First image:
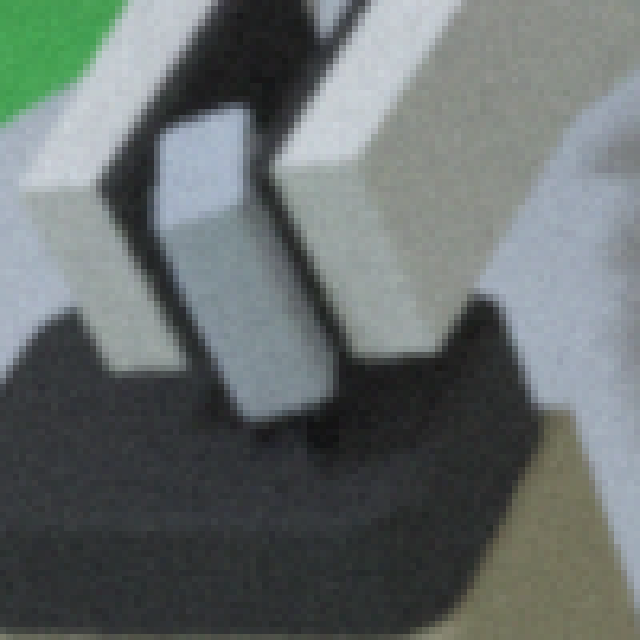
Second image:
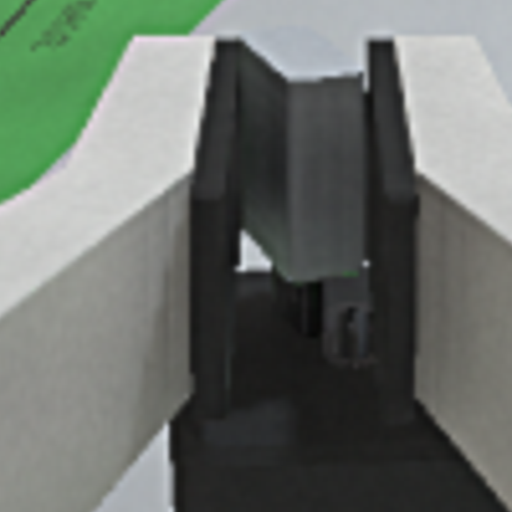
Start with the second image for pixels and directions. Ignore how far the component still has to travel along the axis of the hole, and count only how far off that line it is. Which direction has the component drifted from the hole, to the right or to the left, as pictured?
It has drifted to the left.

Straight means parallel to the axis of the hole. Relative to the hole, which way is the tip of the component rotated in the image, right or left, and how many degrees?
Left, 2 degrees

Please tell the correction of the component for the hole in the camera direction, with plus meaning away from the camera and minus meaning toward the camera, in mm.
-2.5 mm

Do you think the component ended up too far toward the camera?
No

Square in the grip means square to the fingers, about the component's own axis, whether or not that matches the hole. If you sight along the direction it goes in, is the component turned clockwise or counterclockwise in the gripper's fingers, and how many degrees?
Counterclockwise, 22 degrees

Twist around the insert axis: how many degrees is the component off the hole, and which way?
22°, counterclockwise

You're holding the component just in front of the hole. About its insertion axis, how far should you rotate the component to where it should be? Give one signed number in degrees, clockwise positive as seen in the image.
+22°

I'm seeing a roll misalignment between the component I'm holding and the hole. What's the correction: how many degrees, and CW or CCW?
22° CW
